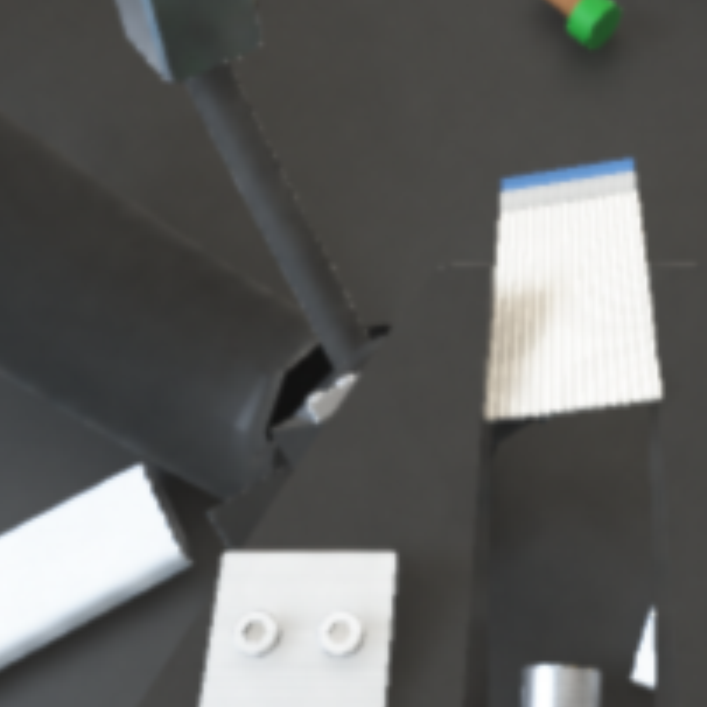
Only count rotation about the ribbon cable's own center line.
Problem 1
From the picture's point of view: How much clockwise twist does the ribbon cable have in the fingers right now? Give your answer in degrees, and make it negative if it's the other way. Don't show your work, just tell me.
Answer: -9.5
